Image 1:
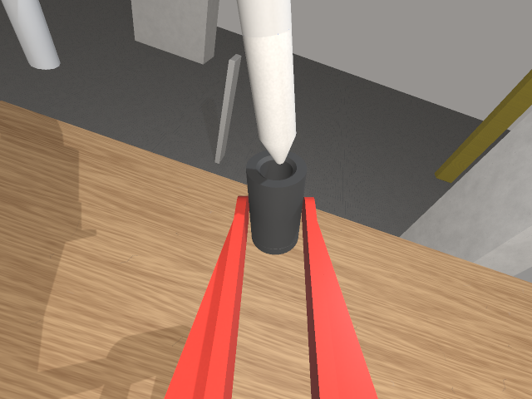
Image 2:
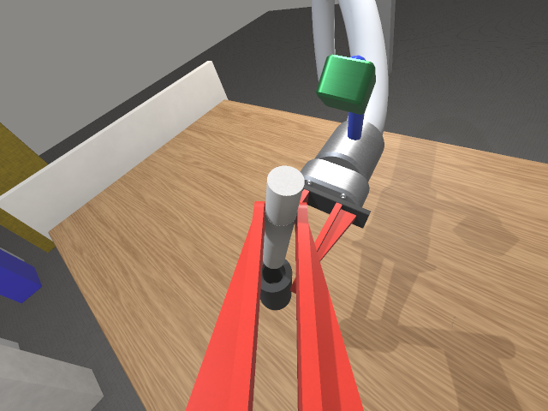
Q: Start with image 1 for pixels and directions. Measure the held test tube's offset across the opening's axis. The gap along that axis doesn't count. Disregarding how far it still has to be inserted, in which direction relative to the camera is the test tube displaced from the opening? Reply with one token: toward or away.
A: toward
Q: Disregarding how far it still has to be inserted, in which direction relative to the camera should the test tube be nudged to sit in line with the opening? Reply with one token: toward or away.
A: away
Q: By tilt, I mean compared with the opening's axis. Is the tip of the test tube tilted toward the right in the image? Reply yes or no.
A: yes
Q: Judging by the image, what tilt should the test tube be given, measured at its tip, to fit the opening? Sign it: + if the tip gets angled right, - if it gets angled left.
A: -6°
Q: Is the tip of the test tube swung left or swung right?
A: It's swung right.
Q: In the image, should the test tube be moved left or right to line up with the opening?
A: Left
